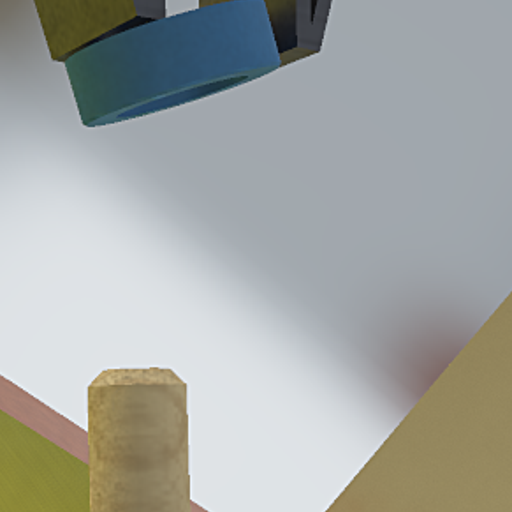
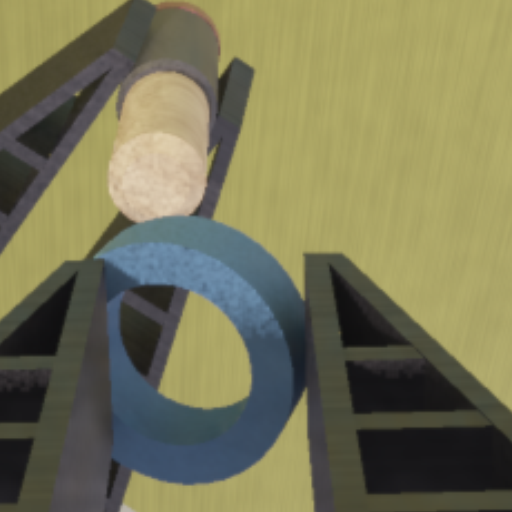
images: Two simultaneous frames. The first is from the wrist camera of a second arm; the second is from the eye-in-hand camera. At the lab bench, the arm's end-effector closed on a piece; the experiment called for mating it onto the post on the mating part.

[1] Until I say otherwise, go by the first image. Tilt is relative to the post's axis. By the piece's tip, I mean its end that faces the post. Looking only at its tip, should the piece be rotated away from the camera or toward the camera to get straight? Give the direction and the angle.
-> Toward the camera, 10°
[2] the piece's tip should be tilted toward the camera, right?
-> yes
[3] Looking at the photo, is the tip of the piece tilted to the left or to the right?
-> To the right.
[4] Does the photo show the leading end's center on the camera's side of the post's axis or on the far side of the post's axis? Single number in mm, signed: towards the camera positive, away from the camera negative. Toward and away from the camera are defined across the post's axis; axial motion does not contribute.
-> 0
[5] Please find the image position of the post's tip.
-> (136, 369)
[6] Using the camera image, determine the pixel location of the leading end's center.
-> (182, 97)
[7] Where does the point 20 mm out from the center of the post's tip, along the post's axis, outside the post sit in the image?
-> (130, 176)
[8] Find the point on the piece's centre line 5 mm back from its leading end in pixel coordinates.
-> (168, 49)
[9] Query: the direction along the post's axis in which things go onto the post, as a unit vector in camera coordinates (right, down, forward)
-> [0.03, 1.00, -0.01]
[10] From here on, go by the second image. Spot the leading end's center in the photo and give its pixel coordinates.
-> (195, 331)
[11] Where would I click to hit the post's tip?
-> (156, 185)
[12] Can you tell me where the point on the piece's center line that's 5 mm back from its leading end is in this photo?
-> (175, 356)
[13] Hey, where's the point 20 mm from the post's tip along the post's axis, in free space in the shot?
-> (145, 261)
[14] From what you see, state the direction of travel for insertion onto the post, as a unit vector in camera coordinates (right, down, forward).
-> [0.00, -0.19, 0.98]
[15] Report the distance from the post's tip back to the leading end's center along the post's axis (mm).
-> 28
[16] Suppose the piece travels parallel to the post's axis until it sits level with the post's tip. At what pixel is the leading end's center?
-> (201, 211)
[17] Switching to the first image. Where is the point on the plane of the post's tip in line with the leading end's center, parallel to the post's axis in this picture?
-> (189, 367)
